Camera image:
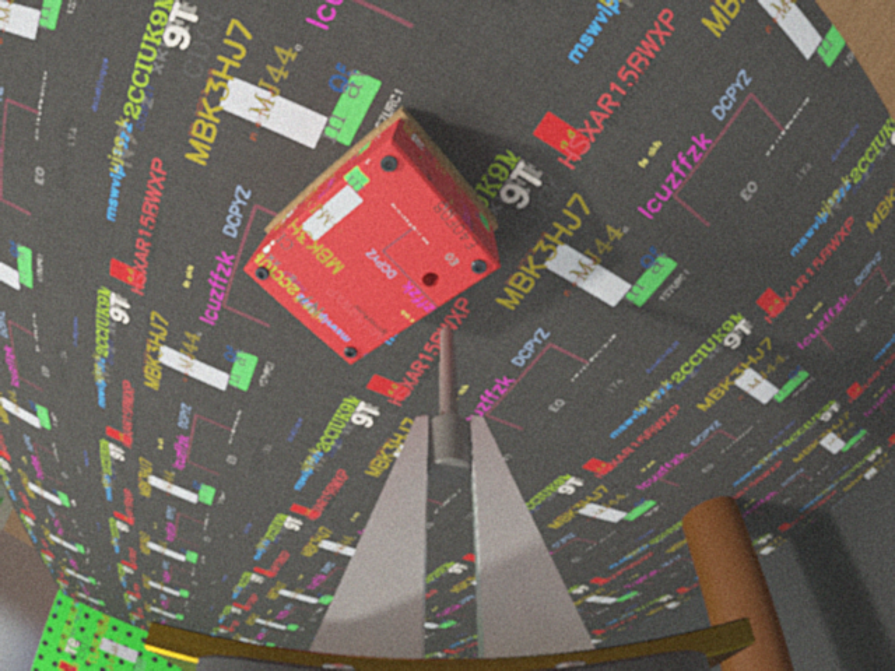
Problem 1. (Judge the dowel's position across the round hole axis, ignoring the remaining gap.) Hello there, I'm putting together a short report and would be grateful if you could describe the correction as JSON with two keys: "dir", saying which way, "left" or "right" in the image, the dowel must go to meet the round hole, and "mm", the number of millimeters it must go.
{"dir": "left", "mm": 5.8}
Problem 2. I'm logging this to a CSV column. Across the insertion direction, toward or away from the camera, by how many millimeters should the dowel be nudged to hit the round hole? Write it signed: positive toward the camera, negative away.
10.3
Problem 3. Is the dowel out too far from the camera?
Yes
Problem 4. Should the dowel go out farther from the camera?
No
